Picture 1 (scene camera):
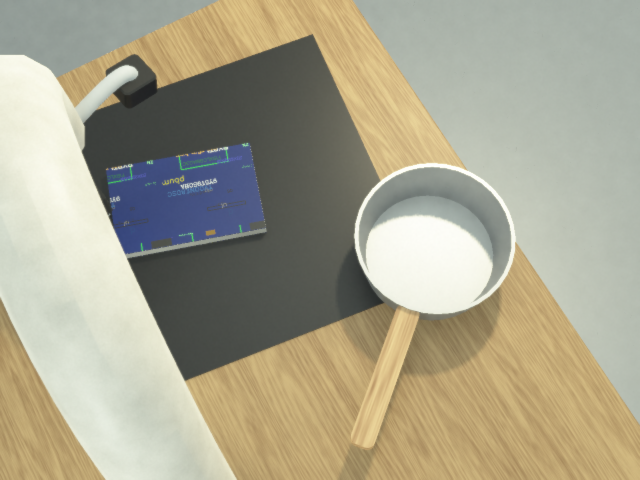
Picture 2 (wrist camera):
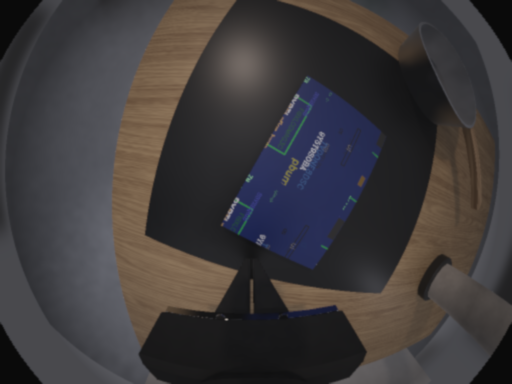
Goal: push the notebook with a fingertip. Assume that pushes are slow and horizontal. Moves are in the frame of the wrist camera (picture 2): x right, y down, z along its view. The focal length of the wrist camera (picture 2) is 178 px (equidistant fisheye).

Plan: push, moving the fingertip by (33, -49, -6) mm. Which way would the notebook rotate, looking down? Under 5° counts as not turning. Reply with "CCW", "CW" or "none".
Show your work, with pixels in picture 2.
The push goes from (251, 263) to (289, 211).
In picture 2, it goes mostly up.
The center of mass is at (313, 175).
The push's line passes through the center of mass.
Pushing up, through the center of mass, slides it with almost no turn.
Answer: none
